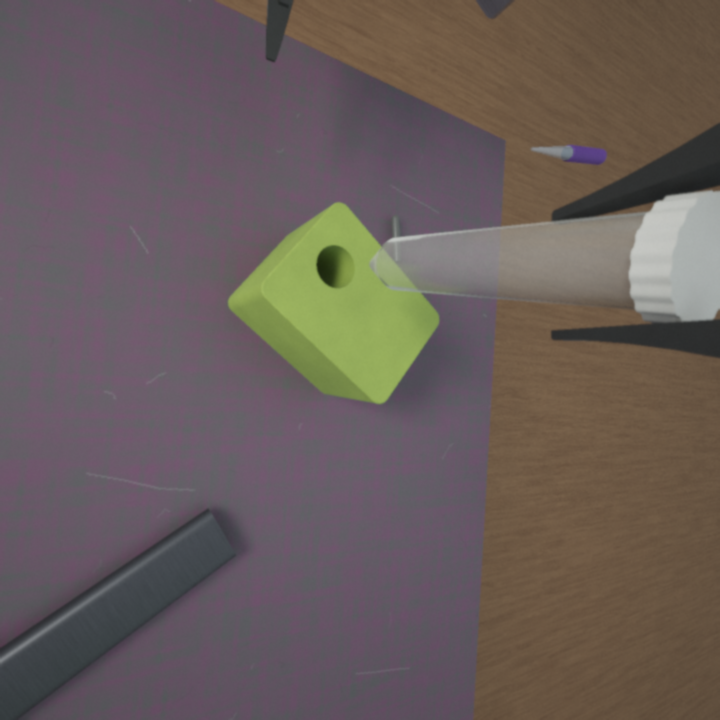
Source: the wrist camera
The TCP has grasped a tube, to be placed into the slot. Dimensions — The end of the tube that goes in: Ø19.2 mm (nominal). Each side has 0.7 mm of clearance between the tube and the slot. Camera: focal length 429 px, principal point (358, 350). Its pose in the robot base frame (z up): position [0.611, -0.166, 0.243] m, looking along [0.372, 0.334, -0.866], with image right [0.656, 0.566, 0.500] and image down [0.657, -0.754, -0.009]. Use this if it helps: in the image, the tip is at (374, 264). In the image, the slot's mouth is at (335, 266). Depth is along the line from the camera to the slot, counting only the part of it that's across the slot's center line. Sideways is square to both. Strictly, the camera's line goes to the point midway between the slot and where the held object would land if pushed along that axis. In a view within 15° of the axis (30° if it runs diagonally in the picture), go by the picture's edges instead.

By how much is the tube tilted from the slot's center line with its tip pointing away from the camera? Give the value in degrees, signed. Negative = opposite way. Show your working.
Tip at (374, 264)
50 mm back along its center line: (459, 263)
If it were straight, that would be at (461, 234)
The difference has a component of 9.2 px nearer to the camera
At about 2.43 px/mm, that's 9.2 / 2.43 = 3.8 mm
Its rear end leans asin(3.8 / 50) = 4° that way, so its tip points further from the camera
Final answer: 4
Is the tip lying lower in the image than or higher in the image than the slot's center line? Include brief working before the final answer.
Tip at (374, 264), slot at (335, 266)
Gap along the axis ≈ 34.6 mm
Pushed straight in, it lands at (335, 277)
Its miss has a component of 10.2 px toward the bottom of the picture
Scale that way ≈ 2.14 px/mm
Offset = 10.2 / 2.14 = 4.8 mm
Final answer: lower
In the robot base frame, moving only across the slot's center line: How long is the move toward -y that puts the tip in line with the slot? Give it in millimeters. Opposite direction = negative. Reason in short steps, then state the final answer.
Move toward the bottom of the picture ≈ -4.7 mm, along [0.90, -0.44, 0.00]
Move further from the camera ≈ 2.2 mm, along [0.44, 0.90, 0.00]
y: -4.7 × -0.44 + 2.2 × 0.9 = 4.0 mm
Final answer: -4.0
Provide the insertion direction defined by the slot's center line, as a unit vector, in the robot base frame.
[0.00, 0.00, -1.00]
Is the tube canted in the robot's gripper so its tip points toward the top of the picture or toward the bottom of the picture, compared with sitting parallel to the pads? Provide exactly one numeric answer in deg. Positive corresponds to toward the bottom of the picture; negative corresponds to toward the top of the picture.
-10
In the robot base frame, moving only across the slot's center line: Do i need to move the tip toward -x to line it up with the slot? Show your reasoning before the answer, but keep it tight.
Move toward the bottom of the picture ≈ -4.7 mm, along [0.90, -0.44, 0.00]
Move further from the camera ≈ 2.2 mm, along [0.44, 0.90, 0.00]
x: -4.7 × 0.9 + 2.2 × 0.44 = -3.3 mm
Final answer: yes
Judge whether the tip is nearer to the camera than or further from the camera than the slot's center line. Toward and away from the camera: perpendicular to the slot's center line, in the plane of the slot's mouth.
nearer
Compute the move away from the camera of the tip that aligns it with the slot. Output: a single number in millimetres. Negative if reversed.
2.2
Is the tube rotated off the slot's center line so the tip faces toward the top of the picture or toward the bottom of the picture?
up
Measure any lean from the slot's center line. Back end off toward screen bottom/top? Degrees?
Toward screen bottom, 9°
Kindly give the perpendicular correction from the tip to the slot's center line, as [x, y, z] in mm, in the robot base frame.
[-3.3, 4.1, 0.0]
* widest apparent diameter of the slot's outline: 44 px
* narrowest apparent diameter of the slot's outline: 38 px
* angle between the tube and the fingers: 10°
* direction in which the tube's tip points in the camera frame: [-0.49, -0.17, 0.86]
